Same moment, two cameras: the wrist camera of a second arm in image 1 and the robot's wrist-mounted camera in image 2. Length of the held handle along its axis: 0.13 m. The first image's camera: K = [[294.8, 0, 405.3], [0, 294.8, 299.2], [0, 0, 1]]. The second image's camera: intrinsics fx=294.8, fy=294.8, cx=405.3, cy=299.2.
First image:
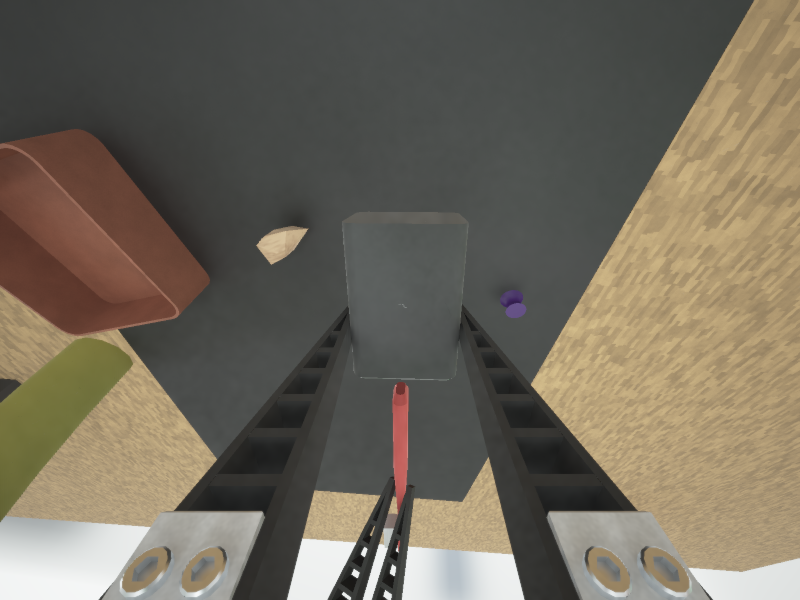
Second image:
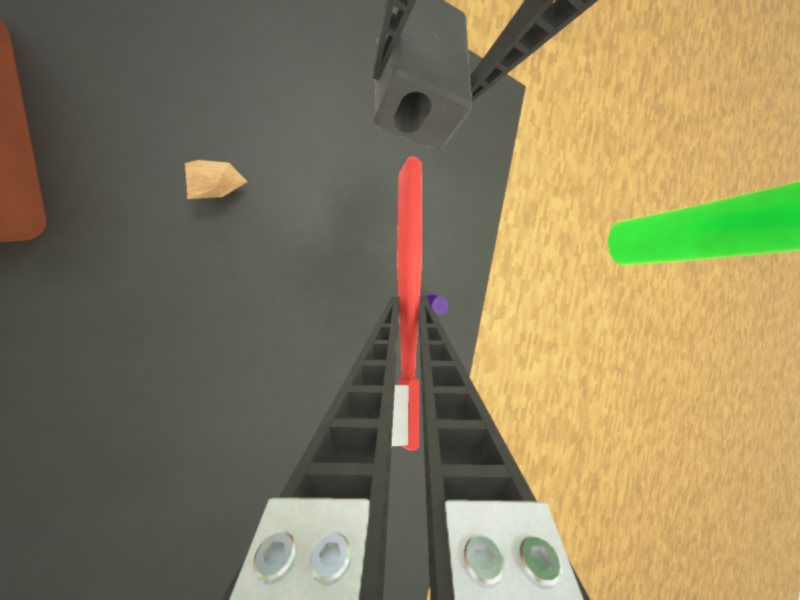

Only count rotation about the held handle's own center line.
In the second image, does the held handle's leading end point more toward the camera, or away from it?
away
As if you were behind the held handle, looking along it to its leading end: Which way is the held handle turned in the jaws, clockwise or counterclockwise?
clockwise
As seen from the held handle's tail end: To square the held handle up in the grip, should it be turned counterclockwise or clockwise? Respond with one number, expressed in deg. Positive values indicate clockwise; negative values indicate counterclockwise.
-25
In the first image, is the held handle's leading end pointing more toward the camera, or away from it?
toward
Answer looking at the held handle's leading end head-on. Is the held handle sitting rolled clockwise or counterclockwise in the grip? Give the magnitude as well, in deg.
25° counterclockwise
